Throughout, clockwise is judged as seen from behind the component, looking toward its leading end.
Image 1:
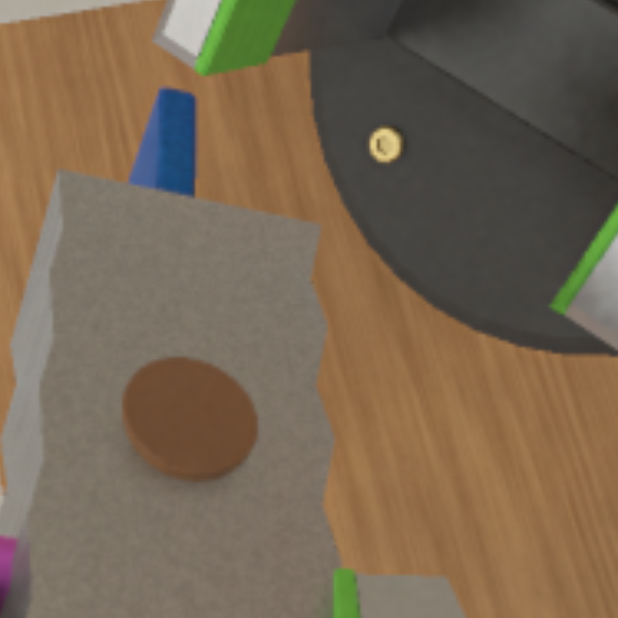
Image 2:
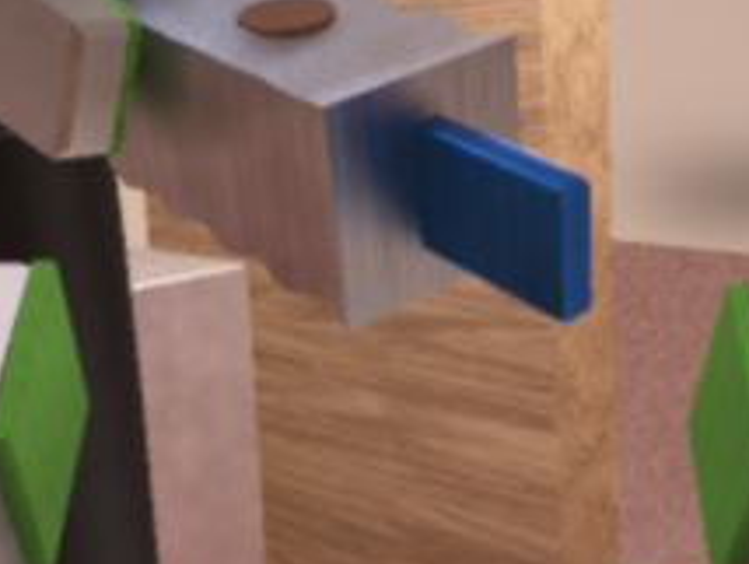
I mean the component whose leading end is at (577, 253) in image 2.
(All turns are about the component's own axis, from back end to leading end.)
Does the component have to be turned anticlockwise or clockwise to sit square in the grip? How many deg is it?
14.0 degrees anticlockwise
